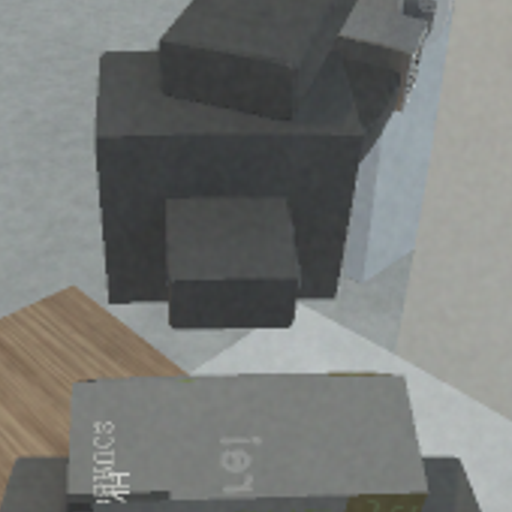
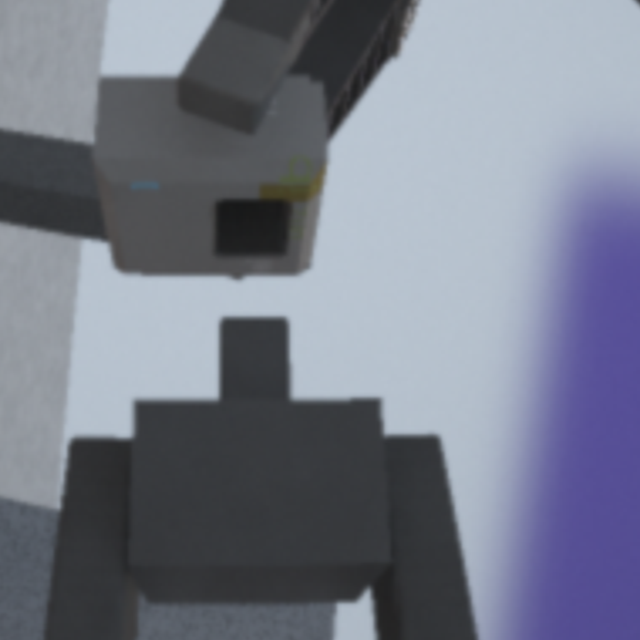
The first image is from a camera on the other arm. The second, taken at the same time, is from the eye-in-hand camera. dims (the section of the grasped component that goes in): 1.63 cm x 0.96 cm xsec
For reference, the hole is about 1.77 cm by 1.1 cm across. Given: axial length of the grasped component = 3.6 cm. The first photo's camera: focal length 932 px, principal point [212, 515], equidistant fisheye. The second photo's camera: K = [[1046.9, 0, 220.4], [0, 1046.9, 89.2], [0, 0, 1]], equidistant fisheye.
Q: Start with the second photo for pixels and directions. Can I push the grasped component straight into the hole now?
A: Yes. It's lined up and straight, so guide it straight in.

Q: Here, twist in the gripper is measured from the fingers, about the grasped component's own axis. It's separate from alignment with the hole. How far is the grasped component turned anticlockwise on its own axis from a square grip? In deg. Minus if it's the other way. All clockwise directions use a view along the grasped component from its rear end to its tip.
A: 0

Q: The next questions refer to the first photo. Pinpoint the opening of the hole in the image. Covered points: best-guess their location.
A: [243, 418]

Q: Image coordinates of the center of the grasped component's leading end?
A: [233, 304]

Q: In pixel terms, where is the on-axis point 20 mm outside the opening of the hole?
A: [232, 292]

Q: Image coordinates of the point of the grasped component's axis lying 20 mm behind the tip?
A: [224, 202]

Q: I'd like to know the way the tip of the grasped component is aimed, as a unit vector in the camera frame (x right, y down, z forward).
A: [0.05, 0.86, -0.51]

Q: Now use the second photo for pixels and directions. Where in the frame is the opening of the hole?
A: [251, 230]

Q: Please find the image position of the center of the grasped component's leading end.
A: [252, 338]

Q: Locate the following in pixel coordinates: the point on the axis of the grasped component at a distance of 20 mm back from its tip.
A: [254, 471]

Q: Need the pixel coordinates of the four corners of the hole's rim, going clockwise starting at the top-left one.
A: [214, 201], [290, 201], [283, 256], [215, 256]

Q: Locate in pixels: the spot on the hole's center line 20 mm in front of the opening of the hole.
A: [252, 351]

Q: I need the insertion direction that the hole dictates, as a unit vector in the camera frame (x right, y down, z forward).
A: [0.00, -0.81, 0.59]

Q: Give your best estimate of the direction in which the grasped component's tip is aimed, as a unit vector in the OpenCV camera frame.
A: [0.00, -0.81, 0.59]

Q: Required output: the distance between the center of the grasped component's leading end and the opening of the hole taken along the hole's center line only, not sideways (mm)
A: 17.9

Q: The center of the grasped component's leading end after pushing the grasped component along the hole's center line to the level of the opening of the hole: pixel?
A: [251, 230]

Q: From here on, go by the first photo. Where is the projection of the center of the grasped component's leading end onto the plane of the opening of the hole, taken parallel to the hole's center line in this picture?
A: [243, 418]
